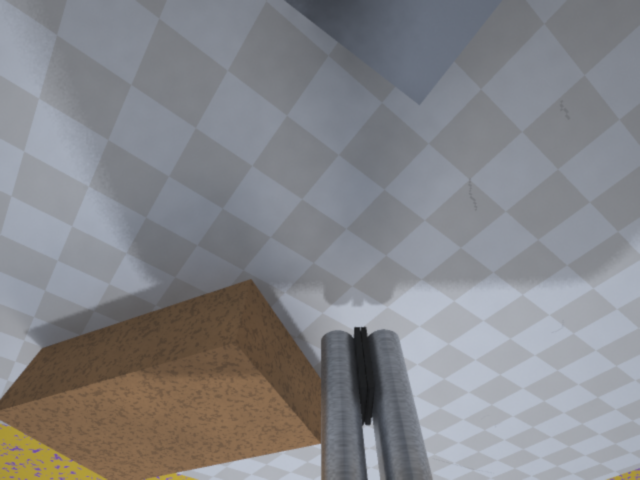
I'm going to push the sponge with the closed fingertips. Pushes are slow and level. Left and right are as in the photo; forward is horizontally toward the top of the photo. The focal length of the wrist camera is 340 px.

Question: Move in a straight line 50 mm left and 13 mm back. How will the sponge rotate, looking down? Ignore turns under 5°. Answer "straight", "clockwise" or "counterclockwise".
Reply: counterclockwise

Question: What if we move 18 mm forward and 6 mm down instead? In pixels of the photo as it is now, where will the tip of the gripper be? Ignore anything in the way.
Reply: (360, 291)
